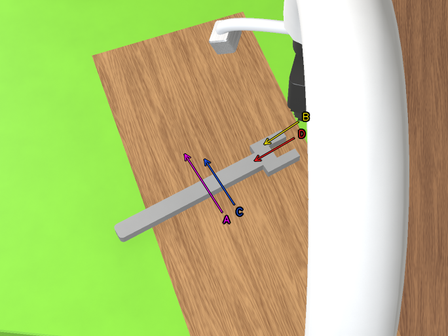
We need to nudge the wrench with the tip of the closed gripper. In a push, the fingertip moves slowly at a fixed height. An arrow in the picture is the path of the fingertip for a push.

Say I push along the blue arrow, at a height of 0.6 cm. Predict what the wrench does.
It slides, and turns counterclockwise by about 25° (seen from above).
